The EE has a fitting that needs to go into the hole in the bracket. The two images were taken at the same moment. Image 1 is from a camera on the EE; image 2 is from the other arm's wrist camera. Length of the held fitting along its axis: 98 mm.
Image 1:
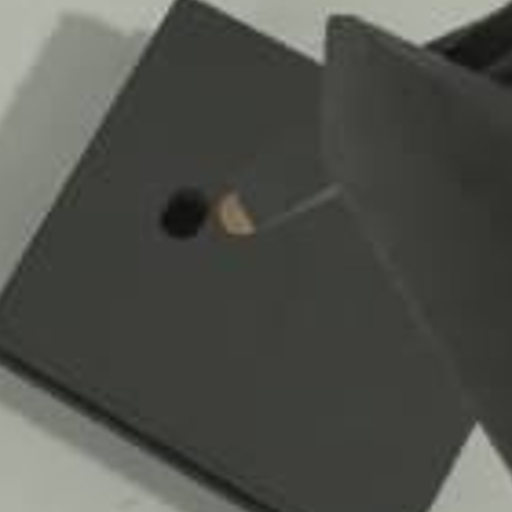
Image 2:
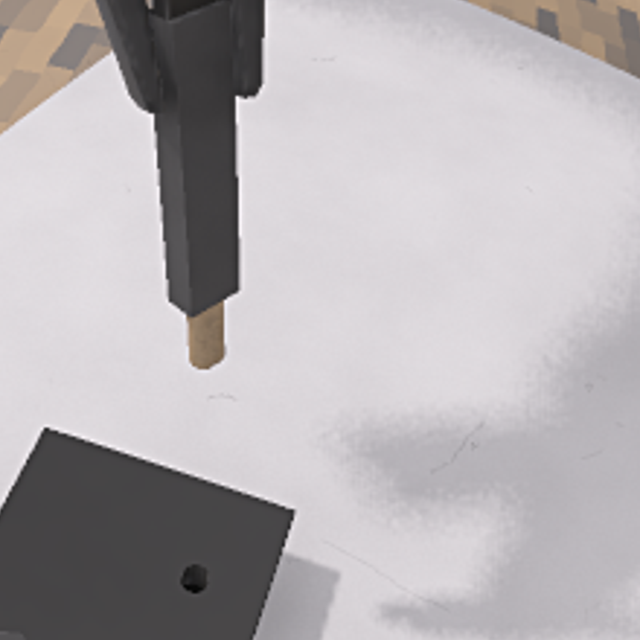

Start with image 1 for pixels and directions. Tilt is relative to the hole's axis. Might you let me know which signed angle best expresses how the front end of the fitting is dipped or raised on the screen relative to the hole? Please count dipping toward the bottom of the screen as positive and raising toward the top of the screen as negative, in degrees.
-3°
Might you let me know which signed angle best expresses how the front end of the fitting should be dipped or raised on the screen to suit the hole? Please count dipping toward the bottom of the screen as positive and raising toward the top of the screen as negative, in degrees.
+3°
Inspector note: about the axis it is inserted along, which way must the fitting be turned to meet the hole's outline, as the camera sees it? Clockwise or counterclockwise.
counterclockwise
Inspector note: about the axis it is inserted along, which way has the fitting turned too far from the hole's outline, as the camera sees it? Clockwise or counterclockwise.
clockwise
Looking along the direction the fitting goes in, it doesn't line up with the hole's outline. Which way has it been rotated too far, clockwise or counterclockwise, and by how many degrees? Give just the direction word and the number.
clockwise 33
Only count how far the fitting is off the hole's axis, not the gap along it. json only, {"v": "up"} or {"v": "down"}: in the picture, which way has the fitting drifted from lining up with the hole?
{"v": "down"}
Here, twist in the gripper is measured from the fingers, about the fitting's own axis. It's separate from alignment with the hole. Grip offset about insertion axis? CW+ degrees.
-25°
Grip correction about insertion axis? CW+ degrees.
+25°
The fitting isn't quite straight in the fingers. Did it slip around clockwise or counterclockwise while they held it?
It slipped around counterclockwise, 25 degrees.
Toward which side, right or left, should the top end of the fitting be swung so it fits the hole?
left
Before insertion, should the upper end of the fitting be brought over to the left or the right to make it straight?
left
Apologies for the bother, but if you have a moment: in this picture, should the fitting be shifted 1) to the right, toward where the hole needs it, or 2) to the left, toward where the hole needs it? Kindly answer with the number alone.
2
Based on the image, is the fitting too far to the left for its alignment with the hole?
No
